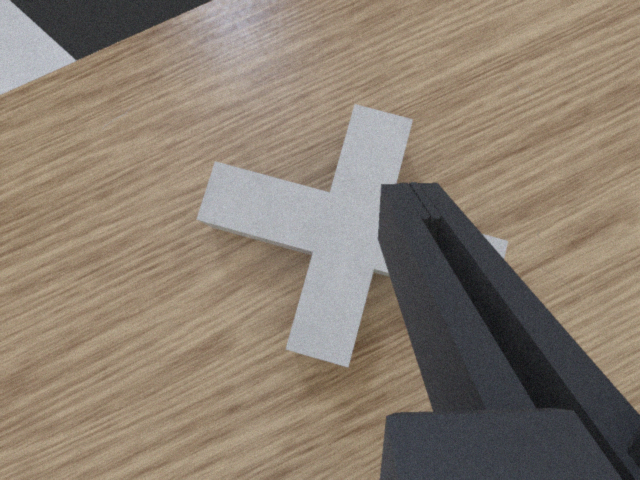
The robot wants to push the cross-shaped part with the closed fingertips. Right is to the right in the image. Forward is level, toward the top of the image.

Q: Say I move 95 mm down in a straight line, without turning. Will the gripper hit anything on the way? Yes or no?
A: Yes
